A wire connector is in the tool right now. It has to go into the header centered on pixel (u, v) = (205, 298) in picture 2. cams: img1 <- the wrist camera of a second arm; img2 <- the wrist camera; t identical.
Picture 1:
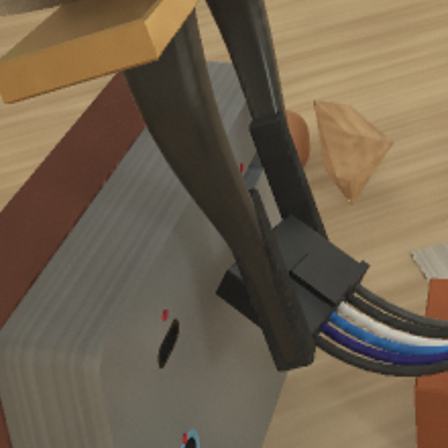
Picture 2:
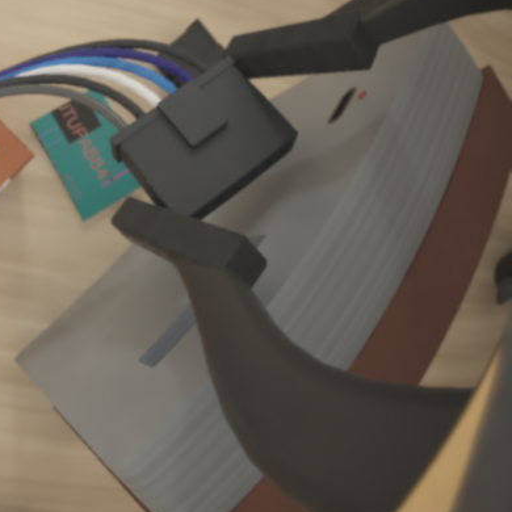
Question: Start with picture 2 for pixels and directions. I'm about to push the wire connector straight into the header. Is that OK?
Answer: Not yet. Tilt the wire connector's back end 3° toward the bottom of the picture and 30° to the near side, pivoting on its leading end. Roll it 8° counterclockwise, as seen from its back end. Move the wire connector 16.7 mm toward the bottom of the picture and 9.0 mm to the near side. Then guide it straight in.

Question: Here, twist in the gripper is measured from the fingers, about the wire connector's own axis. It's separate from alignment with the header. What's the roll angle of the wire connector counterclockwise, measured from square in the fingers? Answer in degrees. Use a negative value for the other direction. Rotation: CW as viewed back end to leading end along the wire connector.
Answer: 8

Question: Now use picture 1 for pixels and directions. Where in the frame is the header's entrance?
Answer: x=244, y=191

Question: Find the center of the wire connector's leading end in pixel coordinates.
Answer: x=254, y=251

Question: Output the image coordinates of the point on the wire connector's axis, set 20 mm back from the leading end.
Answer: x=333, y=309

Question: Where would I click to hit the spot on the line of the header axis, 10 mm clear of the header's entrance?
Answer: x=287, y=194

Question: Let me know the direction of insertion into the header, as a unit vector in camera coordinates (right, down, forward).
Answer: [-0.96, -0.01, 0.27]

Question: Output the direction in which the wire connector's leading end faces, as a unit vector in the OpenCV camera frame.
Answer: [-0.81, -0.51, 0.31]

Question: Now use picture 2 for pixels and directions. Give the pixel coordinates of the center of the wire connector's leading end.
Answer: x=240, y=185

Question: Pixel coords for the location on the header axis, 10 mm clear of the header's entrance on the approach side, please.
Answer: x=169, y=255

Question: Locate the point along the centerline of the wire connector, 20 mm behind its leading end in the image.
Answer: x=174, y=106

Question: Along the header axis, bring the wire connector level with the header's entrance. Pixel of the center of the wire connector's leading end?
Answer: x=266, y=217

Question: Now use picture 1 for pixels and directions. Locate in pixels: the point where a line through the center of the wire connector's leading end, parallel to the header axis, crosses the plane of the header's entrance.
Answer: x=219, y=247
